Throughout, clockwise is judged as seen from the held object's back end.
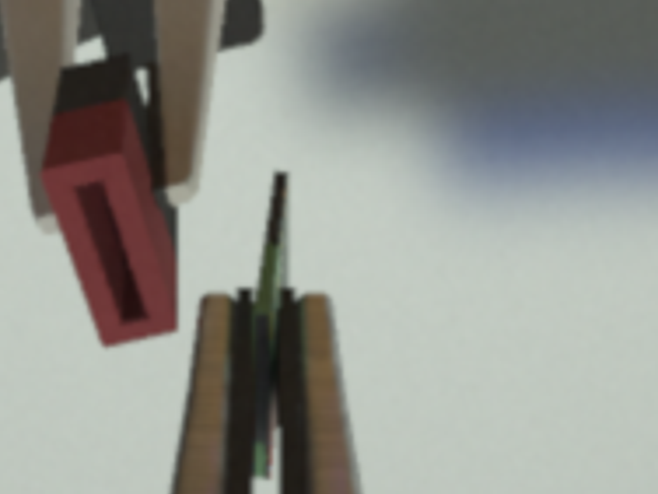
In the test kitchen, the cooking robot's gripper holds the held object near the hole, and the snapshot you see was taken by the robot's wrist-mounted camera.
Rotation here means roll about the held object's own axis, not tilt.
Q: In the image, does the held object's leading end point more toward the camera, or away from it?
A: Away
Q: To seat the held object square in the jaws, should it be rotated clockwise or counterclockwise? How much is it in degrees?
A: 0.0°
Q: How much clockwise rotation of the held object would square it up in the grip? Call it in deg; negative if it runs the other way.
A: 0.0
